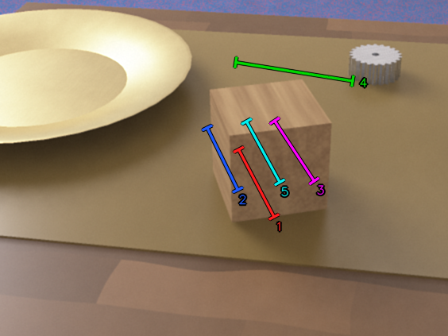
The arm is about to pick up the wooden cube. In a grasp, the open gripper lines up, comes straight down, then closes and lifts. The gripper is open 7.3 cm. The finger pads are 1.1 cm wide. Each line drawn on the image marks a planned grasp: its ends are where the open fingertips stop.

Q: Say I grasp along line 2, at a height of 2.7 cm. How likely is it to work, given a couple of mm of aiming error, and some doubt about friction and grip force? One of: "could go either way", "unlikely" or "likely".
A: likely
